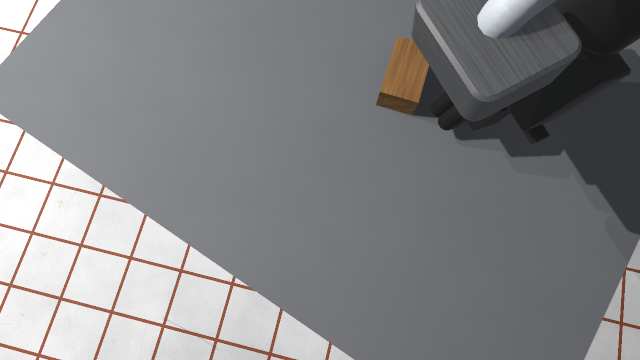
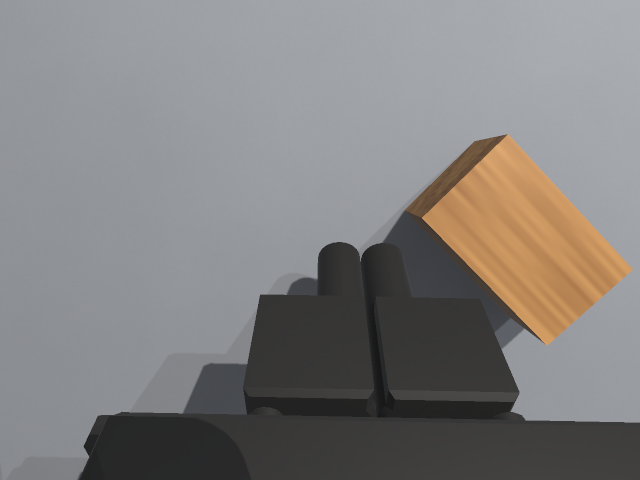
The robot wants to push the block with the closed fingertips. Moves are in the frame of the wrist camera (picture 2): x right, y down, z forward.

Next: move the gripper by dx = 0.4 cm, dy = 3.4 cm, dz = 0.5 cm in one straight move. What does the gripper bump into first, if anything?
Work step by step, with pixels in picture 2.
Path of the gripper's tip: (358, 271) to (373, 398)
Height above the table: 1.0 cm to 1.0 cm
Nothing is in the way.
Answer: Nothing

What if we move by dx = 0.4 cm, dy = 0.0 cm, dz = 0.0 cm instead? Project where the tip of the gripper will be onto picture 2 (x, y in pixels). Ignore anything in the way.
(373, 269)
